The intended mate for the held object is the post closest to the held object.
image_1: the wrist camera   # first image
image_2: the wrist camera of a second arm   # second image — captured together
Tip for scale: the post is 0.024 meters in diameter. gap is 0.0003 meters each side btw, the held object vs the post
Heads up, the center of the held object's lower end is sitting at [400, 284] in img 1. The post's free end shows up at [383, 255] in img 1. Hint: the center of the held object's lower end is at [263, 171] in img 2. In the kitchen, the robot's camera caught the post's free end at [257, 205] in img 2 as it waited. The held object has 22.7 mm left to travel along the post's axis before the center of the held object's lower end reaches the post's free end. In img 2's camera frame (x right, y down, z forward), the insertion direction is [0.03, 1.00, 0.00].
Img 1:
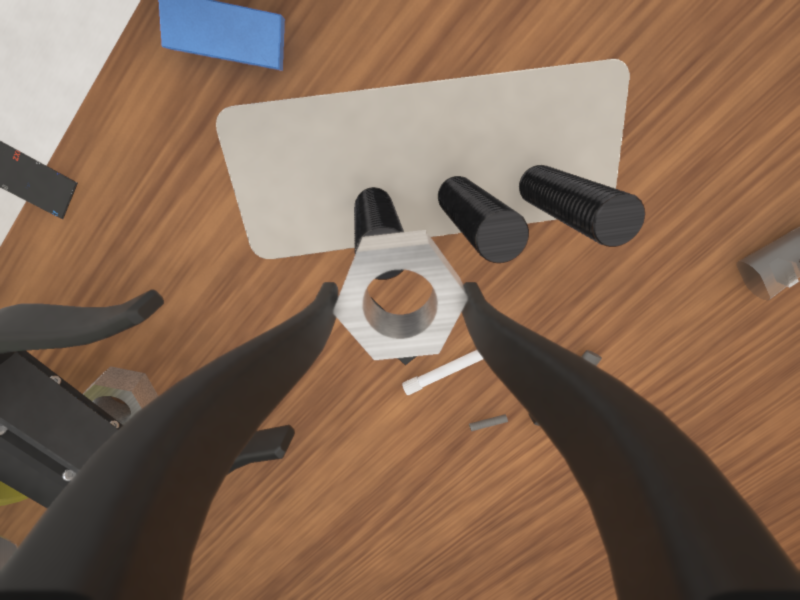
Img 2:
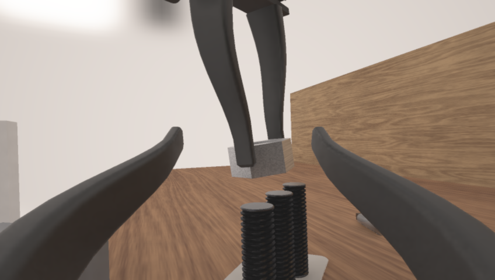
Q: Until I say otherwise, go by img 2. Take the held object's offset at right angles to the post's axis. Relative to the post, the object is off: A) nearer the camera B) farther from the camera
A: B
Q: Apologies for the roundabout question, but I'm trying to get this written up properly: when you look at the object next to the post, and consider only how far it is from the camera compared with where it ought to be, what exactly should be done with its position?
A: Move it closer to the camera
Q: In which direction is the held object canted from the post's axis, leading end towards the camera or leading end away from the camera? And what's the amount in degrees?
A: away, 3 deg
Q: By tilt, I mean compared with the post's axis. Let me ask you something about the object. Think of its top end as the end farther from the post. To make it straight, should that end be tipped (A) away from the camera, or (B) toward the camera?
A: A
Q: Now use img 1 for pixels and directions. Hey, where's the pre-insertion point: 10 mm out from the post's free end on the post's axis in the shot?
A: [384, 263]
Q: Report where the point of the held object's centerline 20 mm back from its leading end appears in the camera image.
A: [400, 304]
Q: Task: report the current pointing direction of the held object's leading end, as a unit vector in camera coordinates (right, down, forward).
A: [0.00, -0.37, 0.93]
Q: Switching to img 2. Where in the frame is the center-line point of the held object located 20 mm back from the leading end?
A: [259, 143]
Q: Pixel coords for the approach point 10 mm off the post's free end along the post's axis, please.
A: [256, 191]
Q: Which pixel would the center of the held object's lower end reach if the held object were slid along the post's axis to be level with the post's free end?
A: [264, 204]
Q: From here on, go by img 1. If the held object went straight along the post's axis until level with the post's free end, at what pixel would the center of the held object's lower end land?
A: [394, 262]
